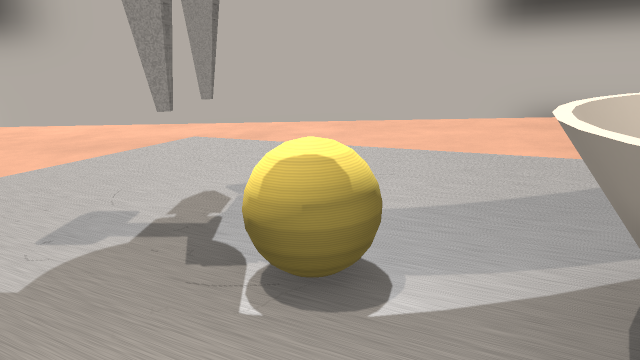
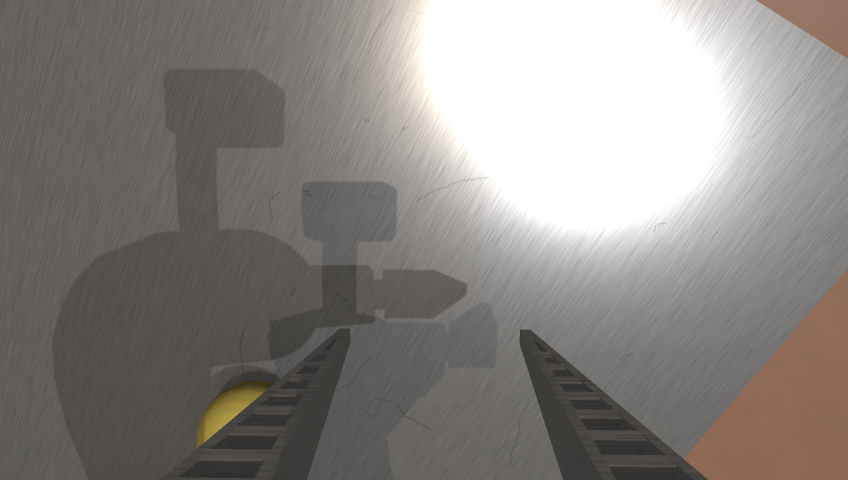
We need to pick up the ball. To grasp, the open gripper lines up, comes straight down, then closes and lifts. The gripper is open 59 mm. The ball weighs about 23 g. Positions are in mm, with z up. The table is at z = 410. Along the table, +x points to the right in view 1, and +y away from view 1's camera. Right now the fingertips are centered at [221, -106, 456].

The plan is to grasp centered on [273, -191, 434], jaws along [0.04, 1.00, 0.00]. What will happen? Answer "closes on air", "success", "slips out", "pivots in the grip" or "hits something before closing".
success
